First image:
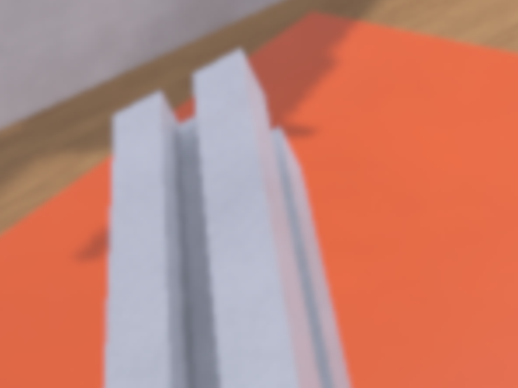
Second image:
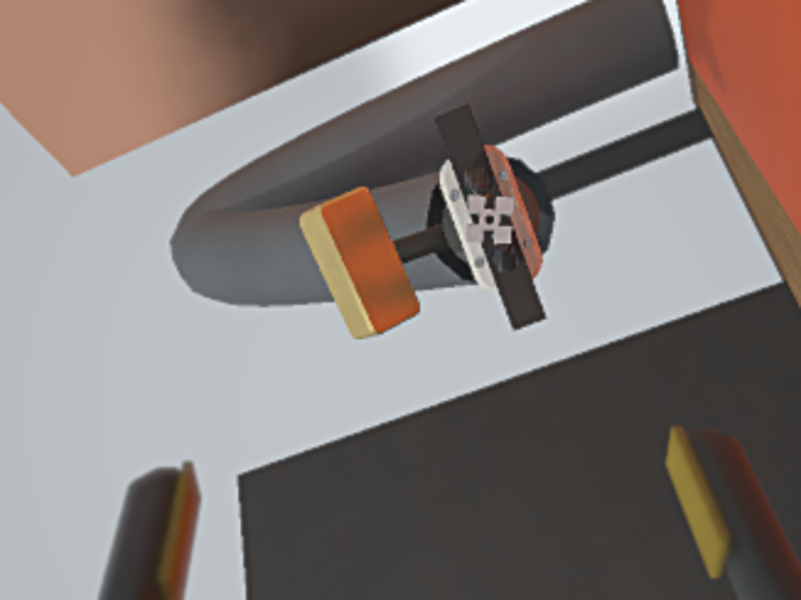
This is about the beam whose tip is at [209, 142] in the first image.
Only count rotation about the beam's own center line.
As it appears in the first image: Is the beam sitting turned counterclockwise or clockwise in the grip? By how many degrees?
24° counterclockwise
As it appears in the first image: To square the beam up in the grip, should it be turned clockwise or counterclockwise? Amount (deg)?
24° clockwise
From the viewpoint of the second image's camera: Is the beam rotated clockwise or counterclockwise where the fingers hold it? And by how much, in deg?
24° clockwise
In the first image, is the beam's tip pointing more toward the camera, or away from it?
away
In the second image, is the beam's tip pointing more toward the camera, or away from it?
toward
